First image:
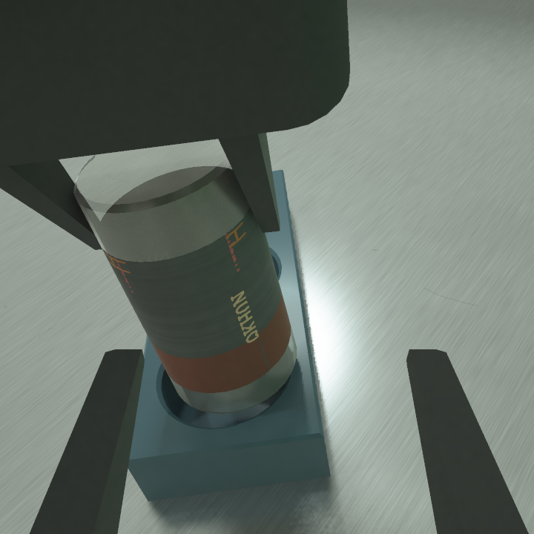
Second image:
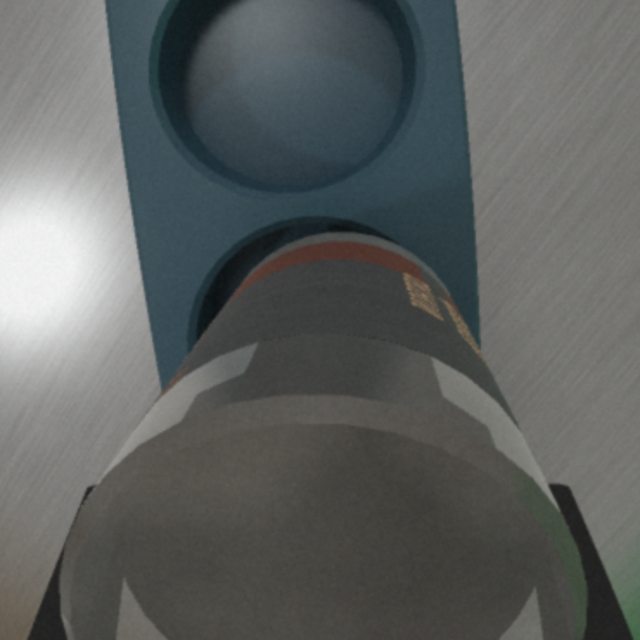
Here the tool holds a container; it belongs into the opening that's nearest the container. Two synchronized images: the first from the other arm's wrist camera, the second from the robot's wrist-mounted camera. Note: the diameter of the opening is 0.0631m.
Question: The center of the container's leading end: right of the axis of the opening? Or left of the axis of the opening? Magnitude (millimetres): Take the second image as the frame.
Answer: Right, 6.4 mm
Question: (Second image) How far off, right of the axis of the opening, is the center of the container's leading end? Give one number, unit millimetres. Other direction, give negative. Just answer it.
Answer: +6.4
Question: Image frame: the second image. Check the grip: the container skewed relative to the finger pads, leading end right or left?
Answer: Right
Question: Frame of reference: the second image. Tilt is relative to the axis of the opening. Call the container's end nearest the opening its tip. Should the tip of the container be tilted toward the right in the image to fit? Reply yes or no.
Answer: no
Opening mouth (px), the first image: (223, 368)
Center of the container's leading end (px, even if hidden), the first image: (235, 361)
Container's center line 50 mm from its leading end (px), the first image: (205, 285)
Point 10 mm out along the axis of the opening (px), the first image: (219, 355)
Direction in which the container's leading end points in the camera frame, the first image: [0.22, 0.75, 0.63]
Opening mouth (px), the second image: (316, 346)
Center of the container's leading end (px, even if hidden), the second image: (342, 351)
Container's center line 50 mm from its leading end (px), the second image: (336, 432)
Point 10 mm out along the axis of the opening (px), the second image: (316, 358)
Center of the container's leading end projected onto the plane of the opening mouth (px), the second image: (341, 346)
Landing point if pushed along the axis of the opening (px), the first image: (236, 367)
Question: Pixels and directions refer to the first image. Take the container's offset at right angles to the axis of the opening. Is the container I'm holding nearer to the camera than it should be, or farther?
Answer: It's nearer than it should be.
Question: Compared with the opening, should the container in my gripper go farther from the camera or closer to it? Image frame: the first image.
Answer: It should go farther from the camera.
